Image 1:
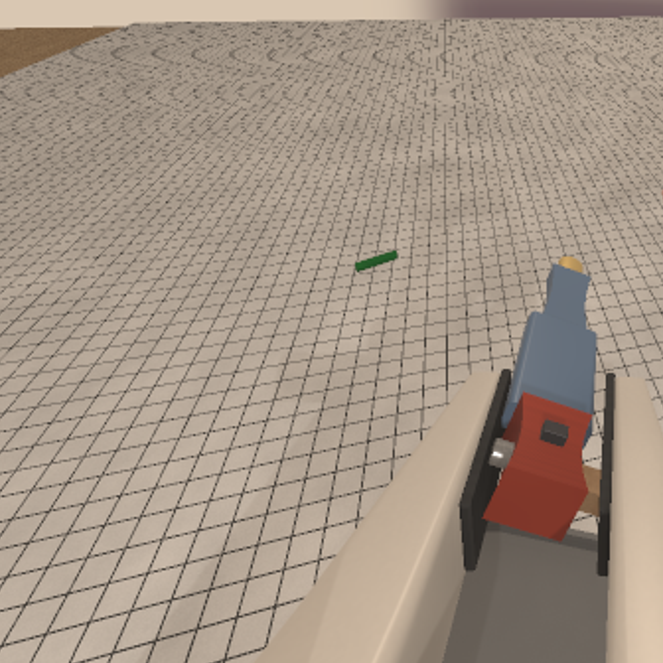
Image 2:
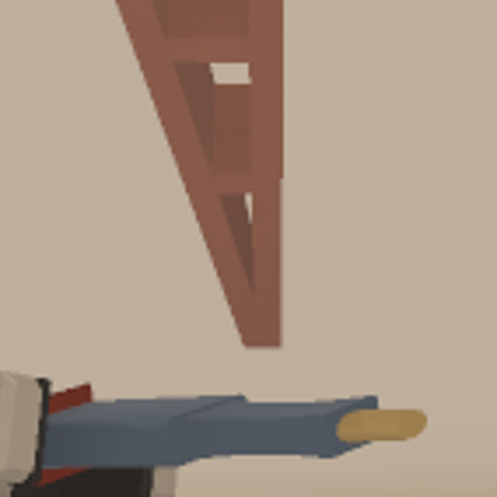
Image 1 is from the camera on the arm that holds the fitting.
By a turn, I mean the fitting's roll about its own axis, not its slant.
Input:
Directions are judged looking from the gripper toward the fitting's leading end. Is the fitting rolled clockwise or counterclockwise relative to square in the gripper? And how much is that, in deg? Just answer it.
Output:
21.4° clockwise
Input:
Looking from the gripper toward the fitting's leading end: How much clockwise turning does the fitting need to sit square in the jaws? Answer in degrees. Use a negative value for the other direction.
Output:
-21.4
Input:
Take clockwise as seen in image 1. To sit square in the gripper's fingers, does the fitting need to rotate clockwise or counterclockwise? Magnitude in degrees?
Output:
21.4° counterclockwise
